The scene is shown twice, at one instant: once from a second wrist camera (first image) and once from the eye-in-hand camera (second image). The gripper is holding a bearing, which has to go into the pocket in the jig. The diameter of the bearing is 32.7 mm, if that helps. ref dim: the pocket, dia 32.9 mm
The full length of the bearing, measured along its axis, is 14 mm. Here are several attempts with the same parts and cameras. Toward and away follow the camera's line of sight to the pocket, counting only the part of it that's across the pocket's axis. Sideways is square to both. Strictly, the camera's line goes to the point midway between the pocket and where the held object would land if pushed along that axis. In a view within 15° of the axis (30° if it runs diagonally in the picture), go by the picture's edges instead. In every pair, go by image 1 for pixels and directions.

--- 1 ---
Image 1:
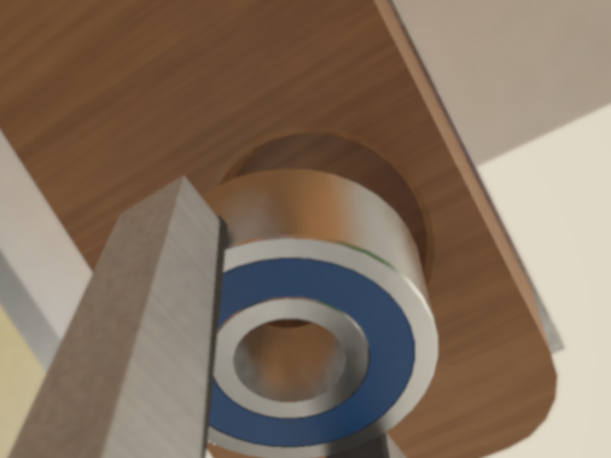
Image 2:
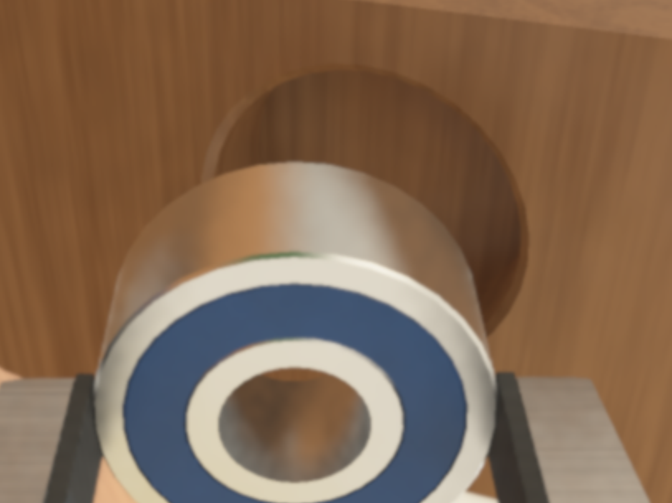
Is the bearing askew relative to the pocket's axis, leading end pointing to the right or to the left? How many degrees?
Left, 18 degrees

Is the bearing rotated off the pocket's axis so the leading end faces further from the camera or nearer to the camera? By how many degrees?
Nearer, 11 degrees

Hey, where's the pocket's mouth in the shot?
(310, 251)

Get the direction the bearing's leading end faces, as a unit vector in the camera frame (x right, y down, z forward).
[0.01, -0.66, 0.76]

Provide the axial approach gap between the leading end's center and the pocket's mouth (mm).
18 mm

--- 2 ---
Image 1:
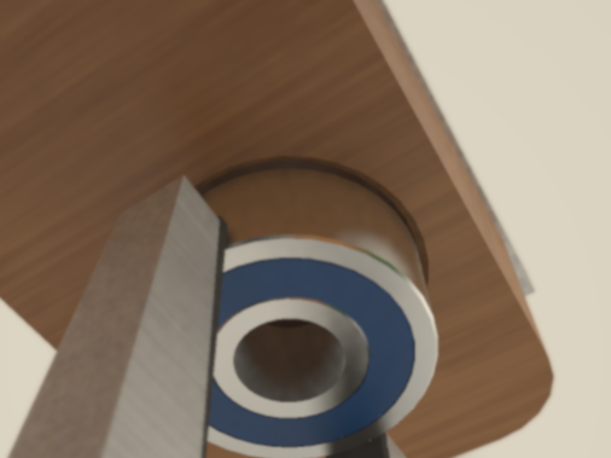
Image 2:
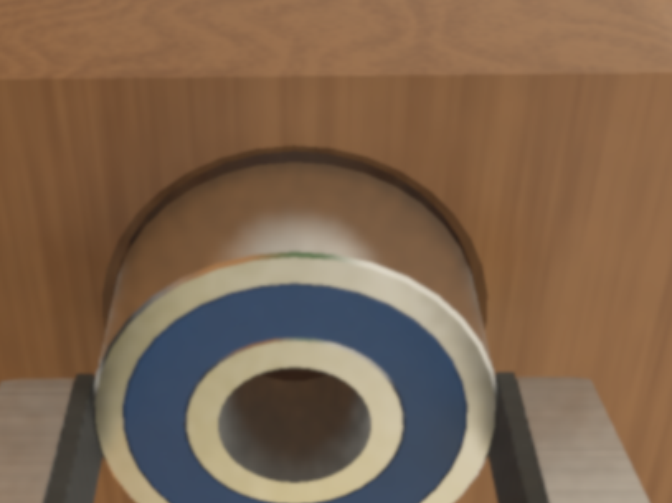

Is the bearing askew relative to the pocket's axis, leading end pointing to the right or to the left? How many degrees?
0 degrees

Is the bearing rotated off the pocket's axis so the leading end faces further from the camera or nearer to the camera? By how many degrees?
0 degrees

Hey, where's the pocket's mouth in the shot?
(287, 285)

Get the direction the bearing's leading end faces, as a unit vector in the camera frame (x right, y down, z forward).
[0.01, -0.66, 0.76]

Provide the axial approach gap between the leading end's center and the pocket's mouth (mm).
1 mm

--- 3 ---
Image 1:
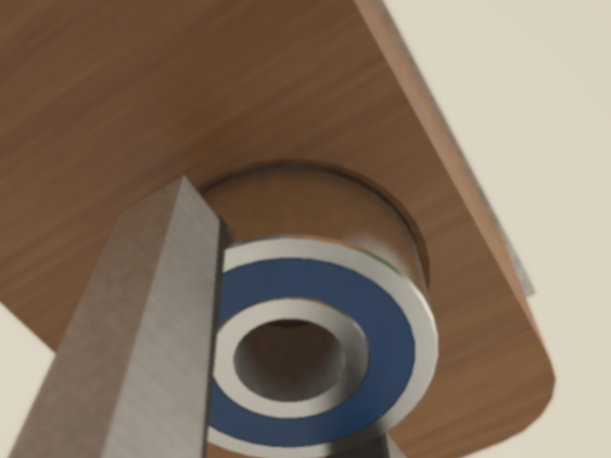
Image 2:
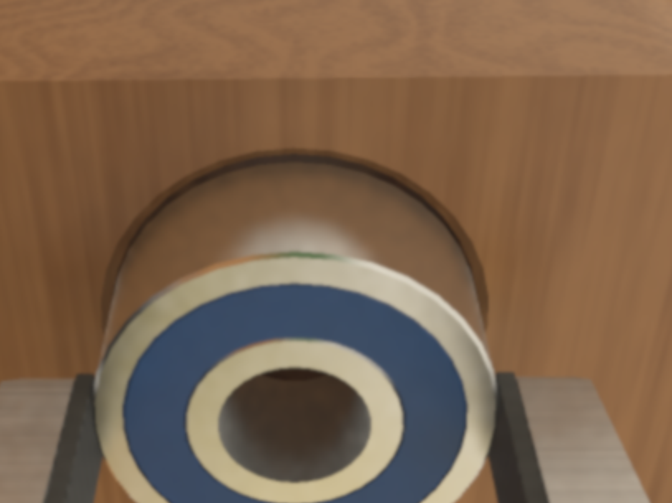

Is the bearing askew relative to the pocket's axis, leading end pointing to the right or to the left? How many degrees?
0 degrees

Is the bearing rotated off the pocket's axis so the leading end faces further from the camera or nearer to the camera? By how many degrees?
0 degrees

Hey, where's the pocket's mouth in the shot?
(288, 287)

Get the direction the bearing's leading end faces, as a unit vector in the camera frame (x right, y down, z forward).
[0.01, -0.66, 0.76]

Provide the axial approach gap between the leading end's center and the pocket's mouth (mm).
0 mm

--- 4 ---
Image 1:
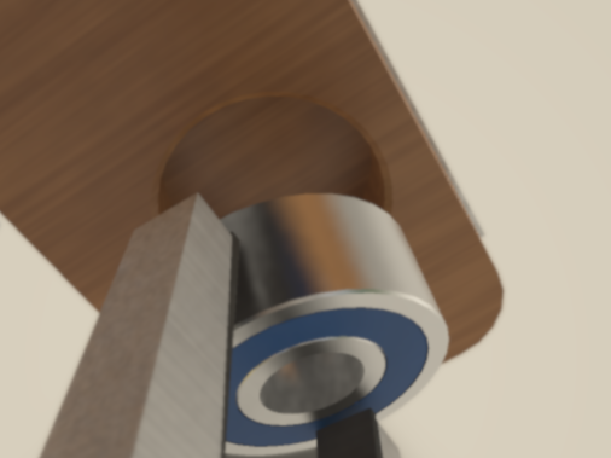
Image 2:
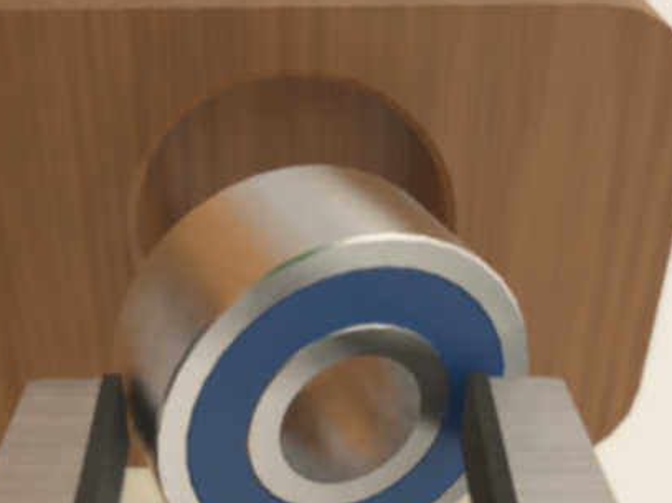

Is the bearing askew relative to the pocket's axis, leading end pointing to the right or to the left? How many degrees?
Left, 9 degrees

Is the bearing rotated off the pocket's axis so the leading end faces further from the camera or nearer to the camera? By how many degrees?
Nearer, 19 degrees

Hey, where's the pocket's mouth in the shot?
(272, 211)

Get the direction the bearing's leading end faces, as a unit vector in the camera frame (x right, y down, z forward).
[-0.24, -0.81, 0.54]

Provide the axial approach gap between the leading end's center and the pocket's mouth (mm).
21 mm
